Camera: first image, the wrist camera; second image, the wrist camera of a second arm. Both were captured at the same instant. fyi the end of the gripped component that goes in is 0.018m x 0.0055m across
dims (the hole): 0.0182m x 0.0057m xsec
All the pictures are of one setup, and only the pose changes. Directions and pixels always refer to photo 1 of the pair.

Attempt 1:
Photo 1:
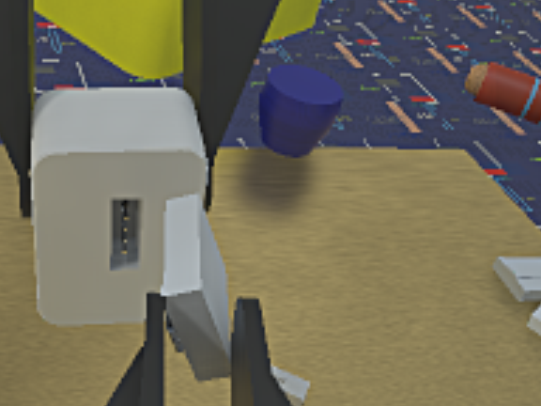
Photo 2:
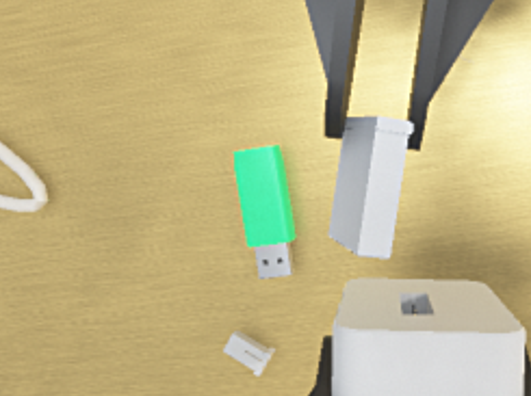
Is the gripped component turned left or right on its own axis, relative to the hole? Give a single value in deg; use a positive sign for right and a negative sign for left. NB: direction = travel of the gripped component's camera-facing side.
-20
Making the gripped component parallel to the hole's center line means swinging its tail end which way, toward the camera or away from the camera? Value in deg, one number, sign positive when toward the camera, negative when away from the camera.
-2
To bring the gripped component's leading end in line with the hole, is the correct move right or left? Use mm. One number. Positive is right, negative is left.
-12.5
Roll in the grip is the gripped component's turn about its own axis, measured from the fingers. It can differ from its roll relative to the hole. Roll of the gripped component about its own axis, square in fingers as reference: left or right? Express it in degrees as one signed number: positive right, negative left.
-20

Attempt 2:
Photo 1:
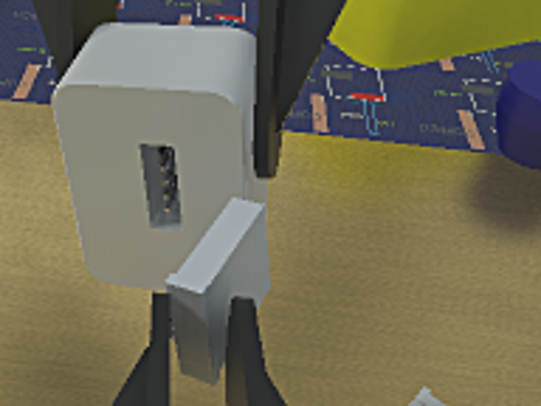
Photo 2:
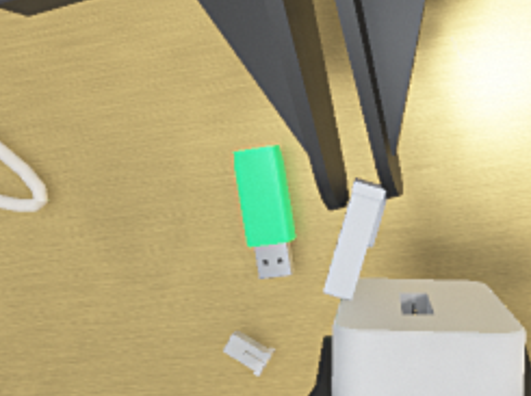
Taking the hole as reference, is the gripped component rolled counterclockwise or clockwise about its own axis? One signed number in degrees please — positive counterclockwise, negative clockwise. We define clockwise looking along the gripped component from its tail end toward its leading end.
2
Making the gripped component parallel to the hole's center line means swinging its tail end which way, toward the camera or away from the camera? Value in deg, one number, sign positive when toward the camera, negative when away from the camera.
4
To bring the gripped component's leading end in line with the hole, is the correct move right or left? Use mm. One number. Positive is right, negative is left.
-17.1
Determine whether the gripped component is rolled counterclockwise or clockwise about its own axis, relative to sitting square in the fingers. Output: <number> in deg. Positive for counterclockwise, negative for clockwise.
11
